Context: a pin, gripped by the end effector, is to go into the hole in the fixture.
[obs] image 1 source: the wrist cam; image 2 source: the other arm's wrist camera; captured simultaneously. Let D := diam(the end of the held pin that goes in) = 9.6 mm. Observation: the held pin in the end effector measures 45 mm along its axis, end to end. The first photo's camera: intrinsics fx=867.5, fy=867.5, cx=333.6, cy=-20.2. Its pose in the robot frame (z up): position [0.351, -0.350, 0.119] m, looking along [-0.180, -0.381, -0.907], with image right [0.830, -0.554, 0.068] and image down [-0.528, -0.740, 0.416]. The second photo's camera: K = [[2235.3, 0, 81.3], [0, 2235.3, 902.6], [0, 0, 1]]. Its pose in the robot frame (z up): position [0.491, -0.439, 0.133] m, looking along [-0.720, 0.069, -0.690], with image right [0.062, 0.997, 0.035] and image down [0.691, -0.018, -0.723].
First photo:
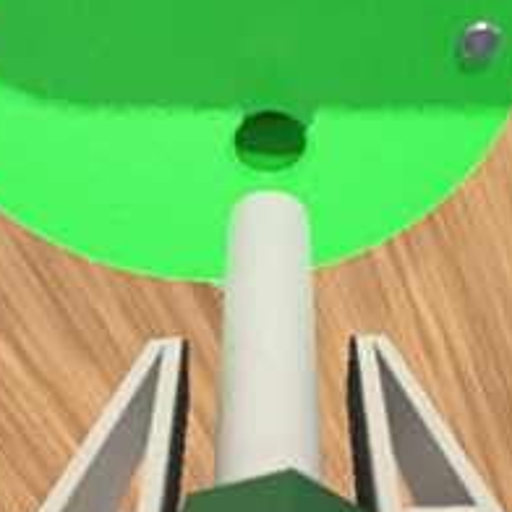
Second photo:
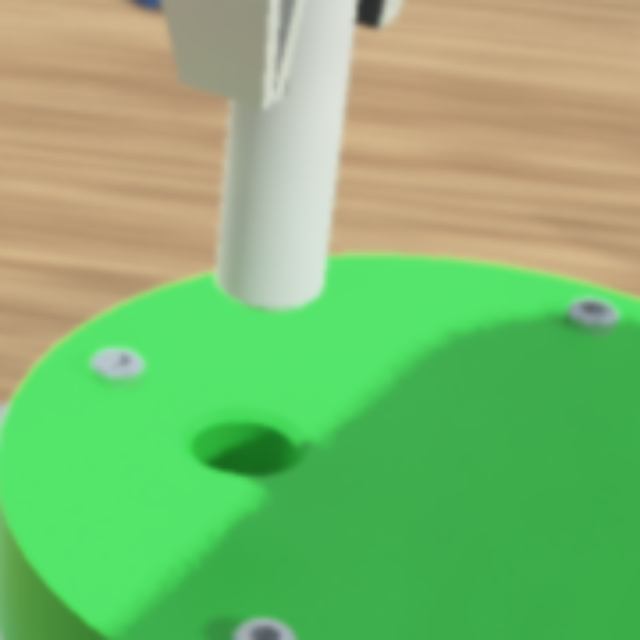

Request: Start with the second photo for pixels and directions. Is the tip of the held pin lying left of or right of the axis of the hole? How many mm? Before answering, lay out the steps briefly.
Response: Tip at [267, 293], hole at [244, 441]
Gap along the axis ≈ 15.5 mm
Pushed straight in, it lands at [252, 443]
Its miss has a component of 7.8 px right
Scale that way ≈ 10.58 px/mm
Offset = 7.8 / 10.58 = 0.7 mm
So: right, 0.7 mm
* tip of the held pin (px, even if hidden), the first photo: [269, 216]
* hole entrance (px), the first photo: [270, 146]
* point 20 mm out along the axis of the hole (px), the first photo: [270, 246]
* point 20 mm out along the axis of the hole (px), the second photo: [263, 245]
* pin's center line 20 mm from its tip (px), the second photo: [289, 75]
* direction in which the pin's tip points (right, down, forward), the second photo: [-0.03, 0.72, 0.69]
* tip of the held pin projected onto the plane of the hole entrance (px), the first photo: [269, 142]
